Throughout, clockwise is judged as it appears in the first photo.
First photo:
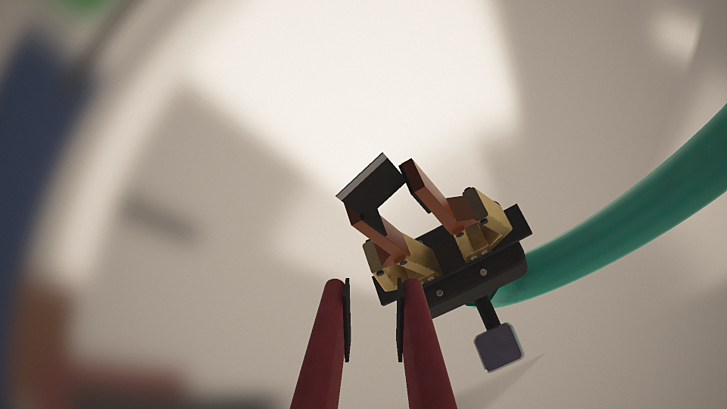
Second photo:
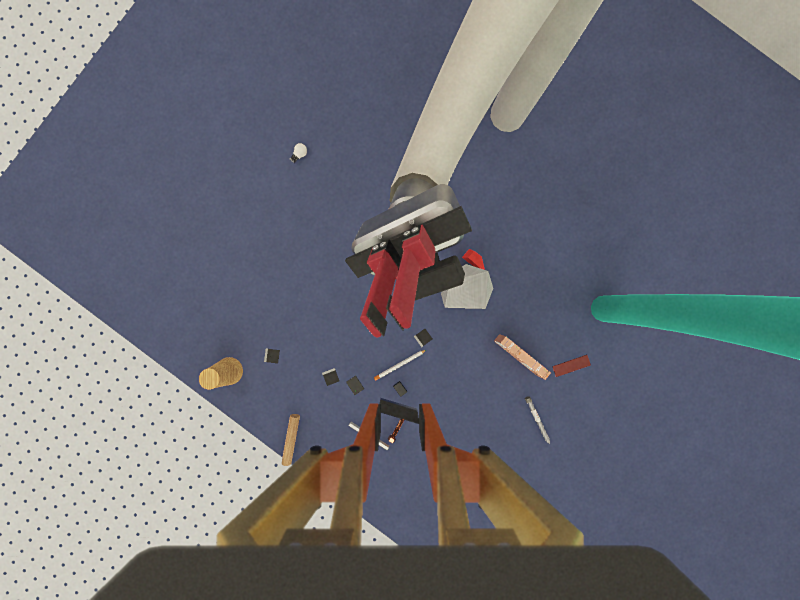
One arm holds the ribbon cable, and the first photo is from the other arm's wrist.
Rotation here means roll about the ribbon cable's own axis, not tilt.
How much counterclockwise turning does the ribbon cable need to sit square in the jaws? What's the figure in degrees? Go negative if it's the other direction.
-16.7
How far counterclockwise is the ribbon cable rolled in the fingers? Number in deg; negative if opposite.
16.7
